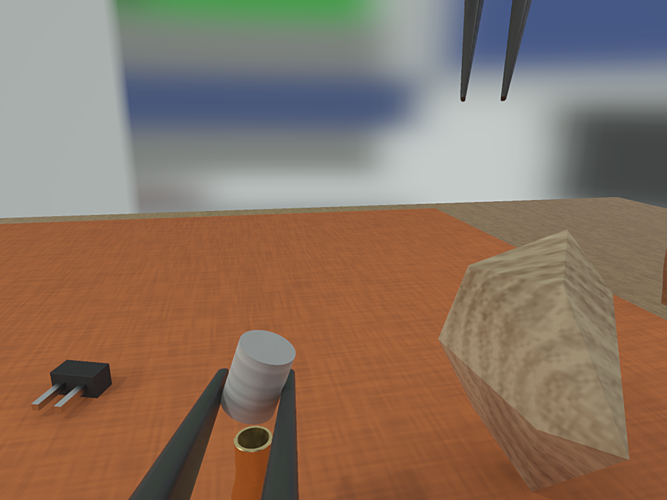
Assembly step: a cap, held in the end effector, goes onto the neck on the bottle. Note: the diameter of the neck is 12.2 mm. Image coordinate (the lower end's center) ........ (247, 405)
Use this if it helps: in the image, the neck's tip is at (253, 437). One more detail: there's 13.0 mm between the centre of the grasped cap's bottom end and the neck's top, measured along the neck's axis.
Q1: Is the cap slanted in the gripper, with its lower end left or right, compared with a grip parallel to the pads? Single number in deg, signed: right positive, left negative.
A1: -18
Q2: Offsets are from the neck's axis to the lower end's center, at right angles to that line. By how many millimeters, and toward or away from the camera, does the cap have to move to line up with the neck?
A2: 1.2 mm away from the camera.
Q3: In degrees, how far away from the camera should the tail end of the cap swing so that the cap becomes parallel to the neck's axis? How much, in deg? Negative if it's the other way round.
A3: 6
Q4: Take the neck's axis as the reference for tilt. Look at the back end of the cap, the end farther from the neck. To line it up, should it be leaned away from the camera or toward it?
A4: Away
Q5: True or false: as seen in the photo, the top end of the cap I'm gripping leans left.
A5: False
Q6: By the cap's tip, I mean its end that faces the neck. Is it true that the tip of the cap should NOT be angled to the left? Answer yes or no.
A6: yes
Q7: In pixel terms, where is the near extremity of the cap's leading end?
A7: (247, 424)
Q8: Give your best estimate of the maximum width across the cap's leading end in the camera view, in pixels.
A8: 55 px
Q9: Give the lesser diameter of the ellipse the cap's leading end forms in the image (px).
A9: 37 px
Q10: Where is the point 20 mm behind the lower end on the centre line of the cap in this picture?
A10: (266, 351)
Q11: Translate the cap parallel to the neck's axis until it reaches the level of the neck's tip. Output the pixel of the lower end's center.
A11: (249, 440)
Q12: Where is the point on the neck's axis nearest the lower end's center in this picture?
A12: (251, 402)
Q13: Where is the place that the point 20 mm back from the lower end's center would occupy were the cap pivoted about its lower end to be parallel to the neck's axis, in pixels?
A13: (244, 346)
